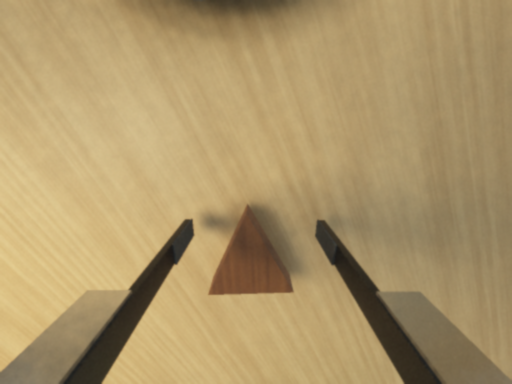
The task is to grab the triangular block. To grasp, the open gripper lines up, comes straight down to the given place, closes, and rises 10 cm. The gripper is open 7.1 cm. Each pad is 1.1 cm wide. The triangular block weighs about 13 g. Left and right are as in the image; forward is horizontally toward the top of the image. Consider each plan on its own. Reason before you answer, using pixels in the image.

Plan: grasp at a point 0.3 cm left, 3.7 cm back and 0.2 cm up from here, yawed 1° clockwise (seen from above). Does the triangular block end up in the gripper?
Open fingertips: (193, 280) and (306, 282)
Their height above the table: 1.0 cm
Way in: clear.
The fingers overlap it by 0.6 cm from their tips.
Width at the pads: 5.1 cm
Once gripped, the pads press on it about 10° from head-on.
Weight: about 13 g
Center of mass: (249, 261), 1.5 cm horizontally from the middle of where it's gripped
The pads can hold that.
Answer: Yes

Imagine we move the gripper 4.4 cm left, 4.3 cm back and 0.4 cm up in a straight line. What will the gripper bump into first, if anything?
Path of the gripper's tip: (254, 227) to (185, 292)
Height above the table: 0.8 cm to 1.2 cm
After 2.8 cm, a finger hits the triangular block at (281, 273).
Answer: The triangular block

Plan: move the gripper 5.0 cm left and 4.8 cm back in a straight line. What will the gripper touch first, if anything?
Path of the gripper's tip: (254, 227) to (179, 292)
Height above the table: 0.8 cm to 0.8 cm
After 2.8 cm, a finger hits the triangular block at (281, 272).
Answer: The triangular block

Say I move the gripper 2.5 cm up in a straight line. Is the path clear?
Path of the gripper's tip: (254, 227) to (254, 254)
Height above the table: 0.8 cm to 3.3 cm
Nothing is in the way.
Answer: Yes.

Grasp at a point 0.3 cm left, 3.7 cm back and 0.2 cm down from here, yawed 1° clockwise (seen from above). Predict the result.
Open fingertips: (194, 276) and (304, 277)
Their height above the table: 0.6 cm
Way in: clear.
The fingers overlap it by 1.0 cm from their tips.
Width at the pads: 5.1 cm
Once gripped, the pads press on it head-on.
Weight: about 13 g
Center of mass: (249, 261), 1.5 cm horizontally from the middle of where it's gripped
The pads can hold that.
Answer: It's held firmly, and lifts cleanly.

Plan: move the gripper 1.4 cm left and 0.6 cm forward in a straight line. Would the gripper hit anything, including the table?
Path of the gripper's tip: (254, 227) to (230, 218)
Height above the table: 0.8 cm to 0.8 cm
Nothing is in the way.
Answer: No
